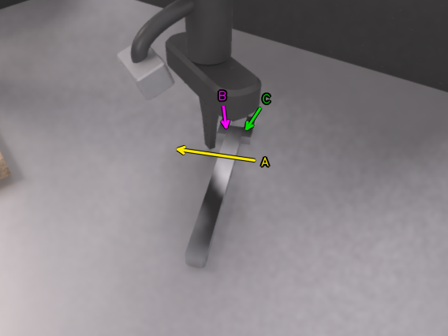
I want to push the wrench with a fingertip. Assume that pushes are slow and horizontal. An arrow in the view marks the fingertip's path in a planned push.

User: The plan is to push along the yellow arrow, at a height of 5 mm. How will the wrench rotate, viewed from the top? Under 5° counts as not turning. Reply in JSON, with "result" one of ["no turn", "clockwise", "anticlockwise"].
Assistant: {"result": "anticlockwise"}
